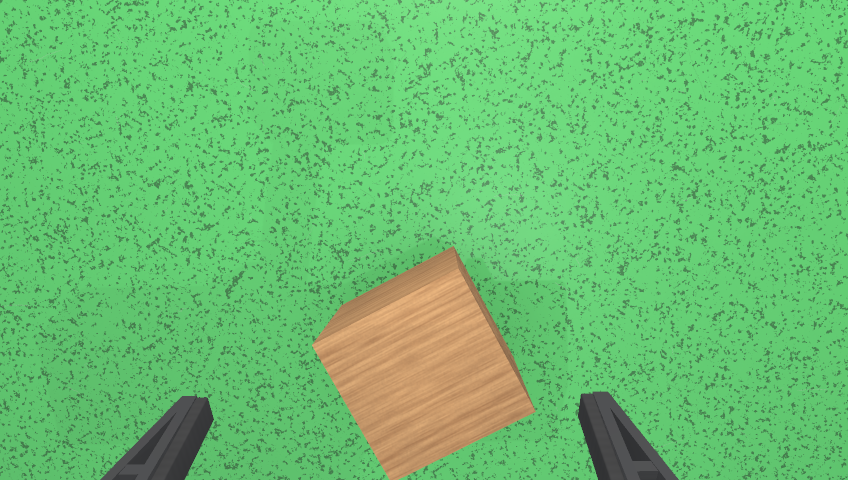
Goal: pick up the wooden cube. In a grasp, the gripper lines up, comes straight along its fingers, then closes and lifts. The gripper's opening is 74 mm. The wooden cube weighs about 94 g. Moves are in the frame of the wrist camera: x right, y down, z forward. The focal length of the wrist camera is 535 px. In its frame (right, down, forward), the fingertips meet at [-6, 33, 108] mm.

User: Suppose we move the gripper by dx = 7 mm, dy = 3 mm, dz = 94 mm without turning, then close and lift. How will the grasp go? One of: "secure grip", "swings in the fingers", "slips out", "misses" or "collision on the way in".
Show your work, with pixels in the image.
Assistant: Open fingertips: [328, 337] and [524, 334]
Their height above the table: 26 mm
Way in: clear.
The fingers overlap it by 31 mm from their tips.
Width at the pads: 66 mm
Once gripped, the pads press on it about 20° from head-on.
Weight: about 94 g
Center of mass: [425, 351]
The pads can hold that.
Answer: secure grip

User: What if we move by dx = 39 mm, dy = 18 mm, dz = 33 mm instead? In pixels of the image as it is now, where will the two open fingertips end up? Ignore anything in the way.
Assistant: [408, 435] and [691, 432]

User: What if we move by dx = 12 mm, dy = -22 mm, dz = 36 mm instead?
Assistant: [310, 285] and [586, 280]

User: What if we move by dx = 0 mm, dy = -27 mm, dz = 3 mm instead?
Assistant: [217, 275] and [574, 269]
